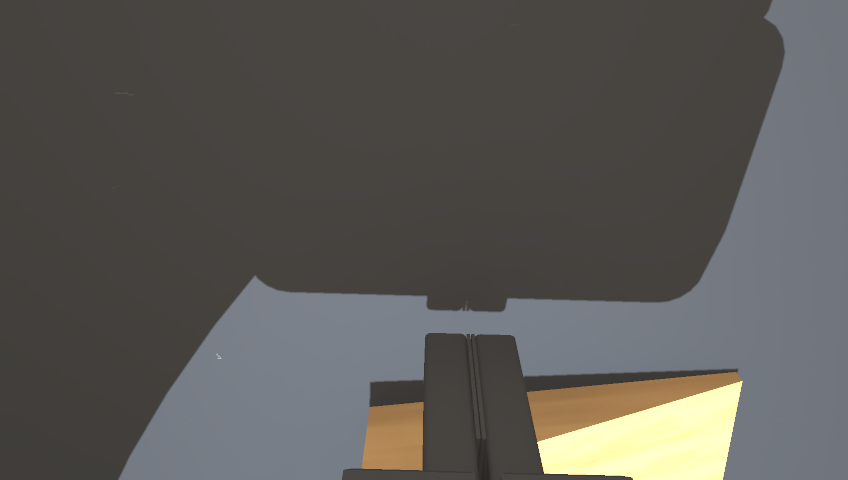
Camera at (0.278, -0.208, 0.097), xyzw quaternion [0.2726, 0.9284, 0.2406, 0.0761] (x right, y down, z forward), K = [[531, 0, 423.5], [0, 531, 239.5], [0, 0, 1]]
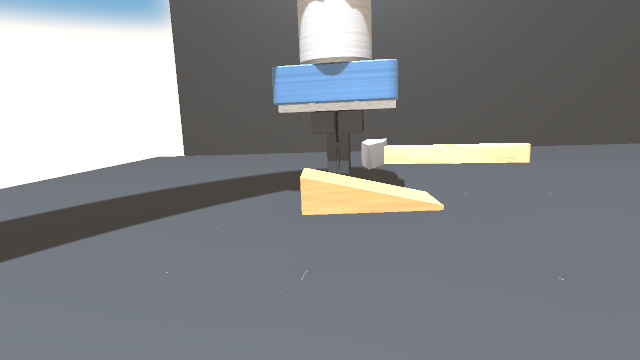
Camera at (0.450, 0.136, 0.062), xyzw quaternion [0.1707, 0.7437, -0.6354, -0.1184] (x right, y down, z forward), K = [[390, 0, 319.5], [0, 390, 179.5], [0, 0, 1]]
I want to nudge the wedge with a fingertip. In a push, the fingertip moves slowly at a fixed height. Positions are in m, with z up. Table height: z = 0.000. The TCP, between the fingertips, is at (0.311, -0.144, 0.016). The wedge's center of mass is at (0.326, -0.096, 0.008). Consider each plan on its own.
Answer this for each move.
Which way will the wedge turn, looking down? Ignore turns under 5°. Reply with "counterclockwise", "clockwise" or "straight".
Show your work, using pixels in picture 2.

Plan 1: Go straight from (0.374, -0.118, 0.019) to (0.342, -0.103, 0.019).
Center of mass: (351, 193)
Path: (272, 181) to (325, 179)
Looking along the push, its line passes 0.001 m right of the center of mass.
That leaves almost no lever to turn it.
Answer: straight

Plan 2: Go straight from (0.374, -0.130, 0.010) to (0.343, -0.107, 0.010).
Center of mass: (351, 193)
Path: (268, 191) to (321, 191)
Looking along the push, its line passes 0.002 m right of the center of mass.
That leaves almost no lever to turn it.
Answer: straight
